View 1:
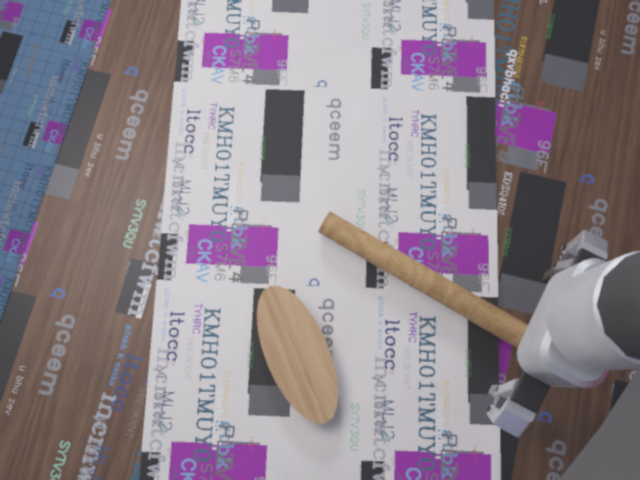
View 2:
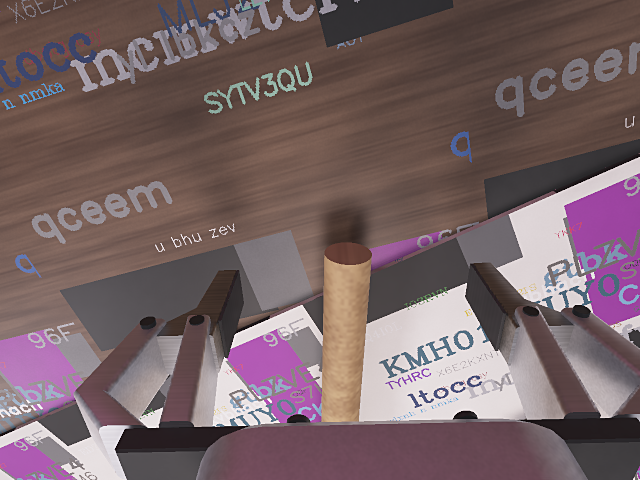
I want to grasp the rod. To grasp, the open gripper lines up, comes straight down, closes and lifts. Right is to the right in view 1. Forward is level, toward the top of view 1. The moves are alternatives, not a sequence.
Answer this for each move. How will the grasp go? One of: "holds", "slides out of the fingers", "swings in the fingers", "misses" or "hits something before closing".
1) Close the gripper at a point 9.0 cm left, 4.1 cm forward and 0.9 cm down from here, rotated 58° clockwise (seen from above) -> hits something before closing
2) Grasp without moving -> misses
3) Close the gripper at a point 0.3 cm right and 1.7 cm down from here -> holds
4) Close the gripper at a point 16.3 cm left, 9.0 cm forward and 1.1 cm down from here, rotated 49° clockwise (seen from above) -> slides out of the fingers
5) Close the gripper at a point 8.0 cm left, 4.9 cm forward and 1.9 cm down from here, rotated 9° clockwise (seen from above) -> holds
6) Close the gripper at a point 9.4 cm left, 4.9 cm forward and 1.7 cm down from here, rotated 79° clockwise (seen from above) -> hits something before closing
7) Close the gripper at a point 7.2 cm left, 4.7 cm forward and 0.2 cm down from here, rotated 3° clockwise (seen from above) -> misses
